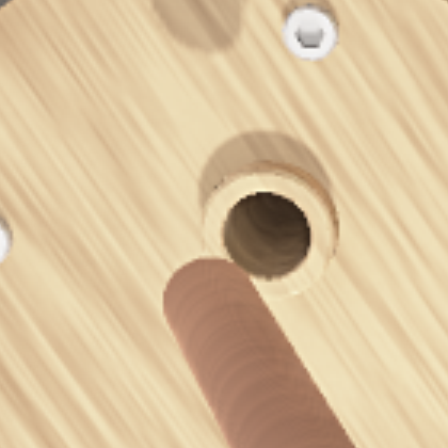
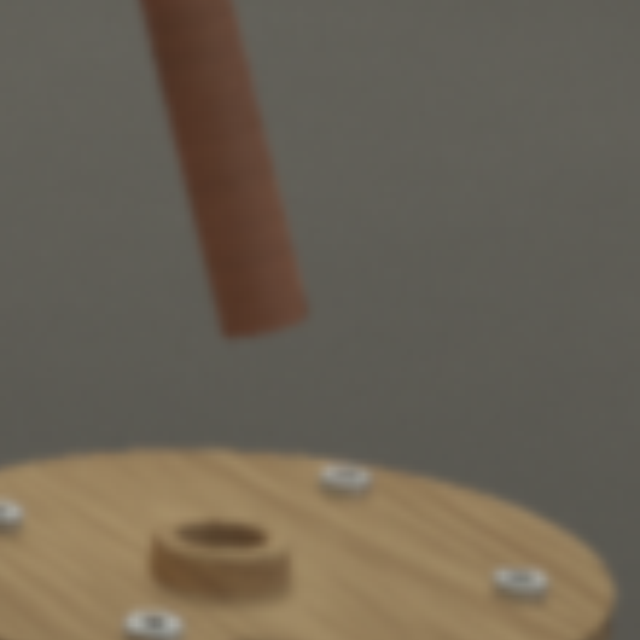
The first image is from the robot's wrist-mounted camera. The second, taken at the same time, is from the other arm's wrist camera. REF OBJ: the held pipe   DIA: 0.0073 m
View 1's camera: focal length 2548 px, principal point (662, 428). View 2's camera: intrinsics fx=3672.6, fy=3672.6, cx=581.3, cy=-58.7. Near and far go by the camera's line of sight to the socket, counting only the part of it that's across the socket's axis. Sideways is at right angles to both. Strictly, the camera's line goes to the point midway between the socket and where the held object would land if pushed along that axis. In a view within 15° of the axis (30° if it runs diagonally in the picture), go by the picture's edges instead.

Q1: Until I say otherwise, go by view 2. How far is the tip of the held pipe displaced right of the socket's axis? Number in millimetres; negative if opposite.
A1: 2.1
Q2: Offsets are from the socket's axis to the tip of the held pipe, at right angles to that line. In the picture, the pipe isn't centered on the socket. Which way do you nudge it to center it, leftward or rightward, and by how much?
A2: Leftward, 2.1 mm
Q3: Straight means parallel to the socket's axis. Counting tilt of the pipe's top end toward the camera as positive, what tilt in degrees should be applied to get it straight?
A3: 3.0°
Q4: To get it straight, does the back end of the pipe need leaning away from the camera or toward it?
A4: Toward the camera
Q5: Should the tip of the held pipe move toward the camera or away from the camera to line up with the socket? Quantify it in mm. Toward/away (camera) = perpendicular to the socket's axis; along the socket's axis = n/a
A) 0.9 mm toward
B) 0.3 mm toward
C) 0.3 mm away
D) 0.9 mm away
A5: A
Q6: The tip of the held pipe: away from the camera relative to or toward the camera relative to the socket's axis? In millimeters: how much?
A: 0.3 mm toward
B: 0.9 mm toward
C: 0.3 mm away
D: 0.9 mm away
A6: D
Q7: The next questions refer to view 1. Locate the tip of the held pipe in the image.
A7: (209, 301)
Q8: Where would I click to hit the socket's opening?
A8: (266, 235)
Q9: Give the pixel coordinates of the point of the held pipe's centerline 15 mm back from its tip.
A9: (242, 361)
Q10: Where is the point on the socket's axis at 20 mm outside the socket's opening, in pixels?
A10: (230, 297)
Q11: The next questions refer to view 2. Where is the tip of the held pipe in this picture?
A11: (265, 324)
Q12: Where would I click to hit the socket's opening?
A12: (222, 534)
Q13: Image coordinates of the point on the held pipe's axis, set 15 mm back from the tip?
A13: (222, 147)
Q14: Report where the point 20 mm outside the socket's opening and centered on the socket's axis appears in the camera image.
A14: (242, 297)
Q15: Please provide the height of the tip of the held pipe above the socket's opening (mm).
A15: 17.7
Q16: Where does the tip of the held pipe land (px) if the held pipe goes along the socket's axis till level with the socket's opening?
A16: (247, 532)
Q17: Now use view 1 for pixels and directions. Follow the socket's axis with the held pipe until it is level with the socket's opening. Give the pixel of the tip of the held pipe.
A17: (243, 246)
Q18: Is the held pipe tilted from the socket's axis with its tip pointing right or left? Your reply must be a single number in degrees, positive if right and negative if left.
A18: -16.8
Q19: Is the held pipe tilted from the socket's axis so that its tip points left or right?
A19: left
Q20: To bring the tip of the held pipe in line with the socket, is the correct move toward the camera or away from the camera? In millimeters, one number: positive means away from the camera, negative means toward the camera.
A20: -1.9
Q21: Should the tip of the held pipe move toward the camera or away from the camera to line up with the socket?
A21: toward
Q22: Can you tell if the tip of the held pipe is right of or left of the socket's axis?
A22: left
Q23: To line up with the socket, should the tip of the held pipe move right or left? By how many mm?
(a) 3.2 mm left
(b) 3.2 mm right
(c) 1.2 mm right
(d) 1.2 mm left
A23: c
